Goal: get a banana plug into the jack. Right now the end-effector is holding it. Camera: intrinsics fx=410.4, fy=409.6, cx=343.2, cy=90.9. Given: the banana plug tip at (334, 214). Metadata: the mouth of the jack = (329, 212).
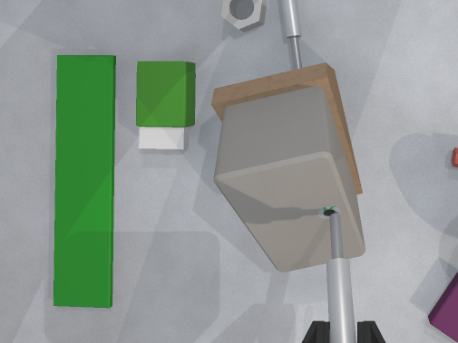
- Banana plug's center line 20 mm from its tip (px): (338, 268)
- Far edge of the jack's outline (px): (329, 215)
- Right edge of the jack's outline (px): (335, 211)
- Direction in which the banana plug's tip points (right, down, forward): [-0.07, -0.71, 0.70]
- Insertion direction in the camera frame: [-0.11, -0.66, 0.75]
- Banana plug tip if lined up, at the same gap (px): (329, 216)
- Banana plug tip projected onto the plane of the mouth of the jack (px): (334, 211)
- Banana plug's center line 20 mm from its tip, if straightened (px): (340, 267)

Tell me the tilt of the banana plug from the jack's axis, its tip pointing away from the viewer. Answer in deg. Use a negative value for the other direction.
-4

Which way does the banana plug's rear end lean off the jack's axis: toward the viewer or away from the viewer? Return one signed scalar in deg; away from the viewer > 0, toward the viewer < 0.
4

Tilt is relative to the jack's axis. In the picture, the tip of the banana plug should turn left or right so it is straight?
left

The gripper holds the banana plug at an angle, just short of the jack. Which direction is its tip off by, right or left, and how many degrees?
Right, 2 degrees

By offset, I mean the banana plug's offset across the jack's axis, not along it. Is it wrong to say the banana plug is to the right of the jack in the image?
No

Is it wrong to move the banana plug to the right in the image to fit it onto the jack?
Yes
